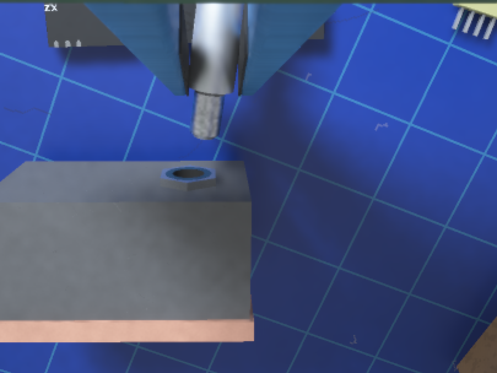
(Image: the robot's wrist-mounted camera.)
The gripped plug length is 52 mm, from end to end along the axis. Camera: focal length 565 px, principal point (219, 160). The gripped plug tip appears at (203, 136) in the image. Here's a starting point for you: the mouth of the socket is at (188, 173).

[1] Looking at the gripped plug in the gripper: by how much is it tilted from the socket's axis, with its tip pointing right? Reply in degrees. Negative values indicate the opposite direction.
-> -8

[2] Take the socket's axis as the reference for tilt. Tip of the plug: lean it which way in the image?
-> Right

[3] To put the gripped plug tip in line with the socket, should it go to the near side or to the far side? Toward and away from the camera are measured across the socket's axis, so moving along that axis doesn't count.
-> Near side

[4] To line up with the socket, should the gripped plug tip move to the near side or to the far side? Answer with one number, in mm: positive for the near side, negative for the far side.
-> 6

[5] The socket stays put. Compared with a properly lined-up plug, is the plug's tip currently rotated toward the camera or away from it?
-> The tip is rotated 5° away from the camera.

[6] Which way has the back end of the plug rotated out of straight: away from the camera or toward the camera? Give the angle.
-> Toward the camera, 5°

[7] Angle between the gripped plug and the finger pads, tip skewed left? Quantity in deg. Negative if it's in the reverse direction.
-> 8

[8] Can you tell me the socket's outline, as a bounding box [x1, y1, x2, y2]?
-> [172, 169, 204, 178]

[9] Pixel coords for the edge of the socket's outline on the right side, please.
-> (204, 173)

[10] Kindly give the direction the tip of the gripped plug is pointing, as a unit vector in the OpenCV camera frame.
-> [-0.14, 0.93, 0.34]

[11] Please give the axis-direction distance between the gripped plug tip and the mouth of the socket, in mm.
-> 9 mm

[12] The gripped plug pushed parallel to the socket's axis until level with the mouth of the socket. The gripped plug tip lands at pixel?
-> (204, 167)

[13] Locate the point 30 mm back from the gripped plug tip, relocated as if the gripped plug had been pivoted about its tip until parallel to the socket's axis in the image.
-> (203, 26)
